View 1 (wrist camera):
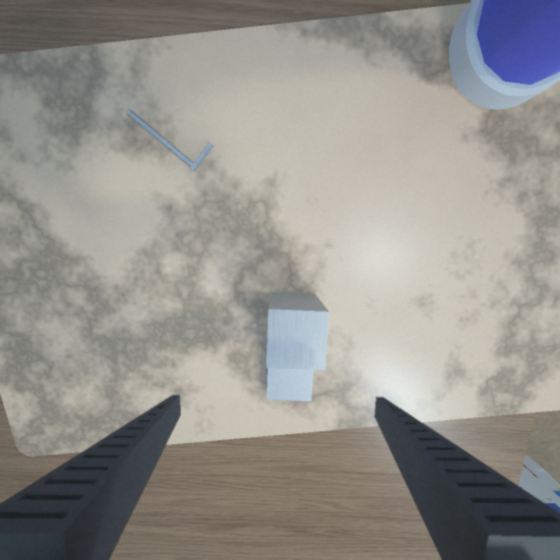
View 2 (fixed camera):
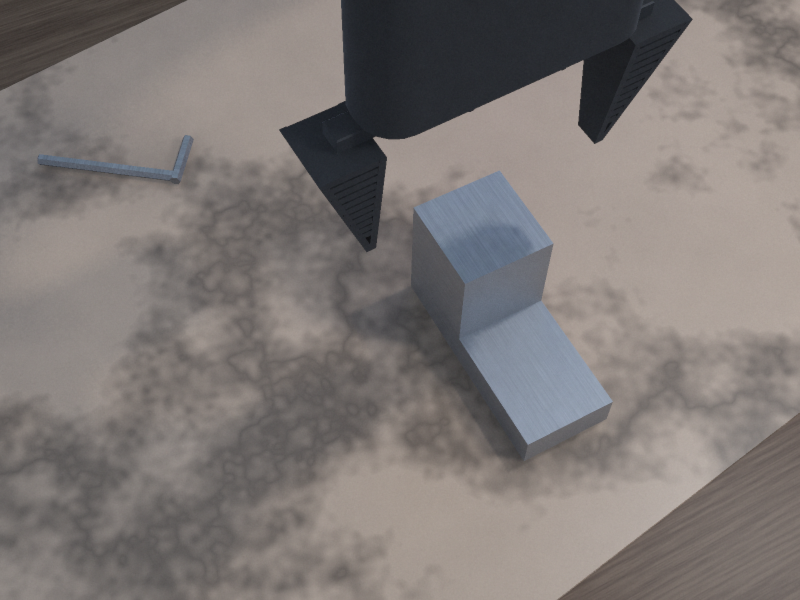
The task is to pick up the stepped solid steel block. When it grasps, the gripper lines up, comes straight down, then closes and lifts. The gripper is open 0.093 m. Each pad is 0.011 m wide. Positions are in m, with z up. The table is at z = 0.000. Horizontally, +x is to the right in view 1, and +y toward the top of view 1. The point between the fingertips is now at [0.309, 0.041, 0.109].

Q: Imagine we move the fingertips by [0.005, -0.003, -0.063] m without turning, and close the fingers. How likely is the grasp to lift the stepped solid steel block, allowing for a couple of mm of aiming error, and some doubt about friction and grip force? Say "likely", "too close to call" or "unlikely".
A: likely
